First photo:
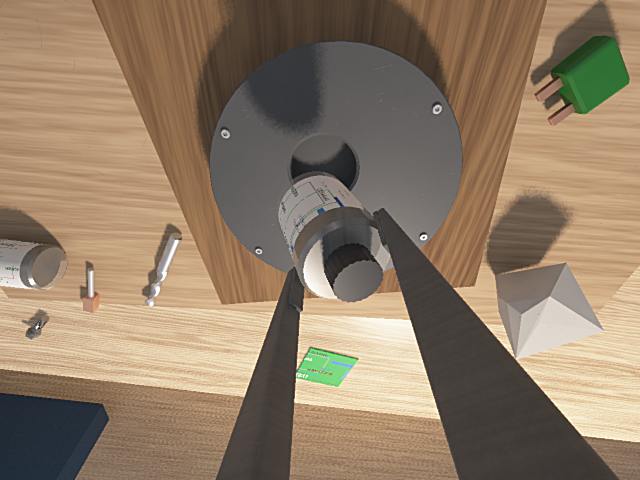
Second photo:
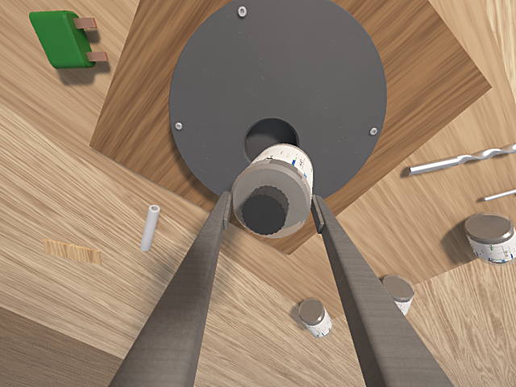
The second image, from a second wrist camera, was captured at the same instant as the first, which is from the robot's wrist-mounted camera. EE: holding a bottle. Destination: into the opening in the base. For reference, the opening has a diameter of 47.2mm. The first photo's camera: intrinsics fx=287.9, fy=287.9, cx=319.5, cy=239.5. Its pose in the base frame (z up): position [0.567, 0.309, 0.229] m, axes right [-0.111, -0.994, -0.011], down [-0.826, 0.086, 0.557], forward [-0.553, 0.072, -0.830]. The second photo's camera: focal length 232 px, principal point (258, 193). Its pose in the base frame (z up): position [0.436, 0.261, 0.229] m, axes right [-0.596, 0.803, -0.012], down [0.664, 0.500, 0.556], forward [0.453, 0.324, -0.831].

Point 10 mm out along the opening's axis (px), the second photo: (271, 151)
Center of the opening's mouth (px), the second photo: (270, 146)
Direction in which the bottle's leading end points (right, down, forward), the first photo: [-0.28, -0.53, 0.80]
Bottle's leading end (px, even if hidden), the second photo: (283, 172)
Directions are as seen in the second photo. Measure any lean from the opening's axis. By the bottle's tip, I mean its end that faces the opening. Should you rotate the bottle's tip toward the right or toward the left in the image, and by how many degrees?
Toward the left, 11°
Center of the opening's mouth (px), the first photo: (323, 170)
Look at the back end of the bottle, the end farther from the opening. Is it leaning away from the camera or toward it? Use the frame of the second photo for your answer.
Toward it
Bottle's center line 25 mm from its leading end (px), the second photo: (278, 183)
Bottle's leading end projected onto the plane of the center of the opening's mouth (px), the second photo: (279, 147)
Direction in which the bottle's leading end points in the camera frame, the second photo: [0.23, -0.37, 0.90]
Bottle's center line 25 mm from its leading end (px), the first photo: (325, 226)
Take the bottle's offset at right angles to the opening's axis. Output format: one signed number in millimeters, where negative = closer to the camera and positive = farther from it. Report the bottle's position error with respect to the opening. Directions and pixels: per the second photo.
2.1
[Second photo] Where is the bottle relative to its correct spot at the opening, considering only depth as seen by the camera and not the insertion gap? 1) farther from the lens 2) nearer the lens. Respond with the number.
1
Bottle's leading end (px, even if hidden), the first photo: (312, 205)
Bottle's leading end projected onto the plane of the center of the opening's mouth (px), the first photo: (314, 176)
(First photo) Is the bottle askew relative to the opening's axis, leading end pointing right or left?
Left
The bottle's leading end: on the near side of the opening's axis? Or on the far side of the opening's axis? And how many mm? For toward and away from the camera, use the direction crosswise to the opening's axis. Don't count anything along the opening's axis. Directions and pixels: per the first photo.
4.9 mm to the far side
